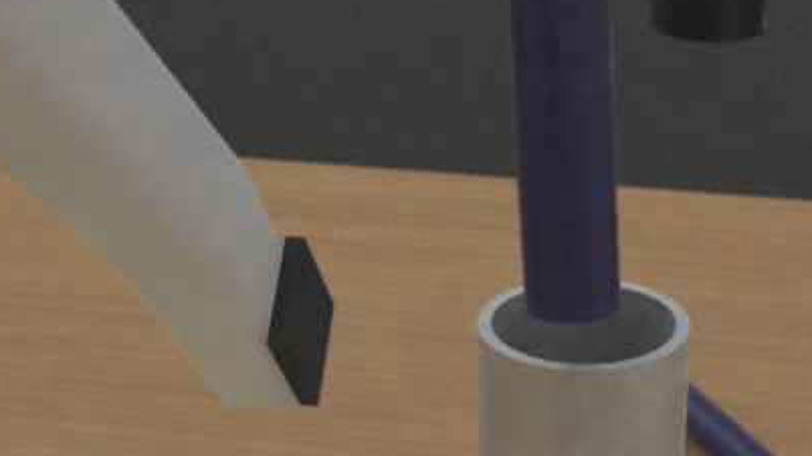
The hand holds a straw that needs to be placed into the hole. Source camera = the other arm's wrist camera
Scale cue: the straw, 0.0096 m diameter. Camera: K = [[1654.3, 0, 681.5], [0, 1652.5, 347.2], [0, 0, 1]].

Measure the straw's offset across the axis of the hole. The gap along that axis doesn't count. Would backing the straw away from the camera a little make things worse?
No
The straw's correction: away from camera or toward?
Away from the camera.
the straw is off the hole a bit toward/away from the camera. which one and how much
toward, 6 mm
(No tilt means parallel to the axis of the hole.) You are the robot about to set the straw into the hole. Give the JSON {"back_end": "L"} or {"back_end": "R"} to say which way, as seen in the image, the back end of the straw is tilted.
{"back_end": "L"}
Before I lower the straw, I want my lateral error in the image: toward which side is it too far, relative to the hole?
The left.
